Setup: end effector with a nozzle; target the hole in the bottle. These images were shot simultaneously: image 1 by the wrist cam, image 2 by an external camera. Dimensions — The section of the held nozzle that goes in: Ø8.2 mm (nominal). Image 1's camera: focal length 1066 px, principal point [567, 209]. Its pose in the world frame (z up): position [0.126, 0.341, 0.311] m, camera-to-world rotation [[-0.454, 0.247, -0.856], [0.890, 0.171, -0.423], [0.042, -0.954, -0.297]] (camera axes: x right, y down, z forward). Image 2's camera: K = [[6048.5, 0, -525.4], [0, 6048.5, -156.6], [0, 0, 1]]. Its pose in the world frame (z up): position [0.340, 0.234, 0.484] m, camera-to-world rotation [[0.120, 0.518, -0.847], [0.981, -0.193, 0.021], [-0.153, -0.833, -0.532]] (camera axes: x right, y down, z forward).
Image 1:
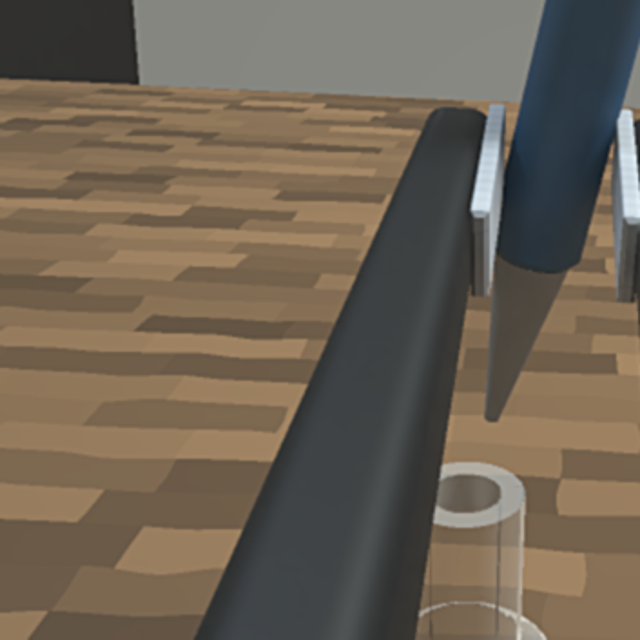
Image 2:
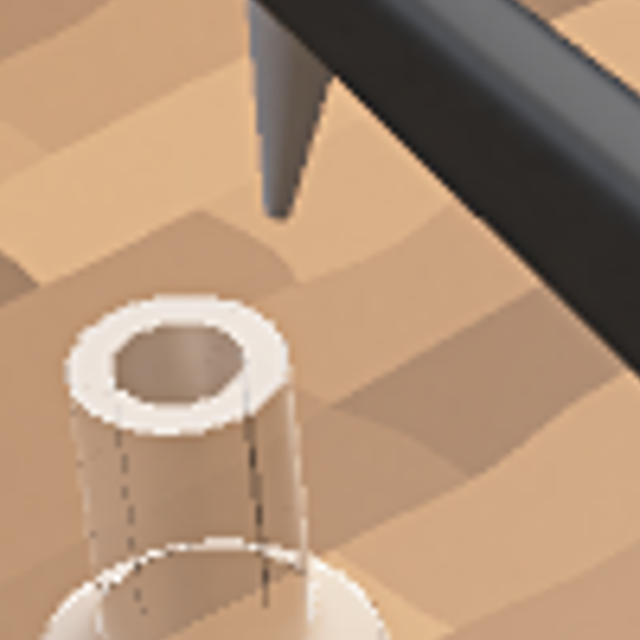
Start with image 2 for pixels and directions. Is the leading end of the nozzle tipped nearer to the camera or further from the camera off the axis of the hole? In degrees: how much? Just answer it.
nearer, 5.6°

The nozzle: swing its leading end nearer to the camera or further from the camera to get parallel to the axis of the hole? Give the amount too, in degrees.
further, 5.6°

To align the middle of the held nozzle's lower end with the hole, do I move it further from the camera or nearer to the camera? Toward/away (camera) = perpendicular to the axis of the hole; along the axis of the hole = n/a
further

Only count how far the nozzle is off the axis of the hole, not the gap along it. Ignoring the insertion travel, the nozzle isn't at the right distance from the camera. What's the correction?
Move it farther from the camera.

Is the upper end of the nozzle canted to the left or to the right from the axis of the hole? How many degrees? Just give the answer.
right, 10.3°

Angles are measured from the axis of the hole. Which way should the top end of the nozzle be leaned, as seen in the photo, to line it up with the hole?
Left

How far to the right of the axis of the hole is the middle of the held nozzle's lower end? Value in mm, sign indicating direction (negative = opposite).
7.4

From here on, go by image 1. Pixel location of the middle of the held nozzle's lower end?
[491, 418]

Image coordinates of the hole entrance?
[465, 493]

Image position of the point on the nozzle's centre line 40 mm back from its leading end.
[579, 73]

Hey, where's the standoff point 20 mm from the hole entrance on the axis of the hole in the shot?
[468, 343]

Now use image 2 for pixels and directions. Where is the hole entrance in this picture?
[177, 364]

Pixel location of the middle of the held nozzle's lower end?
[277, 214]

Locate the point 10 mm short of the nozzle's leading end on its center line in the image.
[291, 76]

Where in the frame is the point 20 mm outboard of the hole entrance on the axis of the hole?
[148, 116]

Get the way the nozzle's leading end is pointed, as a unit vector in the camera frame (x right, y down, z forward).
[-0.03, 0.89, 0.46]

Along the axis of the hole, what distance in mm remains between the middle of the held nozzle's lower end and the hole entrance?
14.6 mm

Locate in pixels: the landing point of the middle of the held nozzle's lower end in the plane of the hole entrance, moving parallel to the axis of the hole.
[295, 394]

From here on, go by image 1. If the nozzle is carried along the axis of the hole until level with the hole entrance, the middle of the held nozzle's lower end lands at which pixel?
[488, 532]

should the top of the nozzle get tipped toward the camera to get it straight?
no

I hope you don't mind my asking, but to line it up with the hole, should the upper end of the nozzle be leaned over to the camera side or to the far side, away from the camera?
Far side
